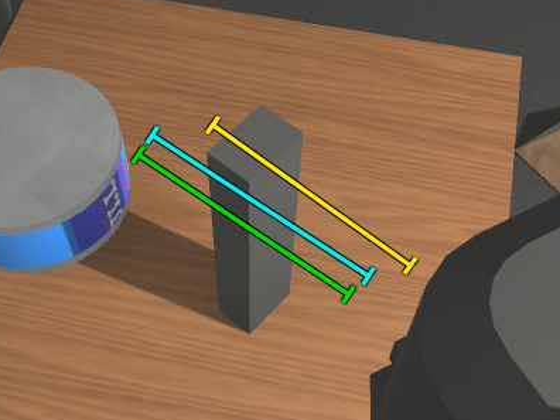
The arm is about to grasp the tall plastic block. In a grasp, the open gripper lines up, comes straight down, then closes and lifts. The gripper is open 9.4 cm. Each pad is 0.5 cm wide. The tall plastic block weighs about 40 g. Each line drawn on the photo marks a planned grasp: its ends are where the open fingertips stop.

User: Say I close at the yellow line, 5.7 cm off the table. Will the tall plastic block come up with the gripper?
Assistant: No.
